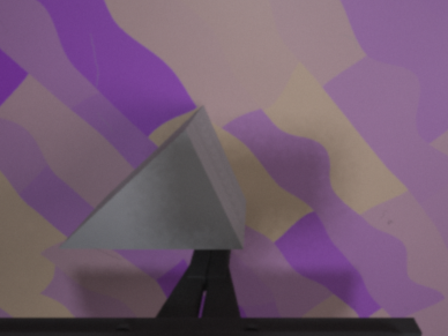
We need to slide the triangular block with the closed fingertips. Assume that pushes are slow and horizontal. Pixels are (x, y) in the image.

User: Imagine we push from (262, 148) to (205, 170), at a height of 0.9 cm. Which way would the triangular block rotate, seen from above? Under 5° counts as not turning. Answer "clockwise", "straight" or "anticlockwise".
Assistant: straight
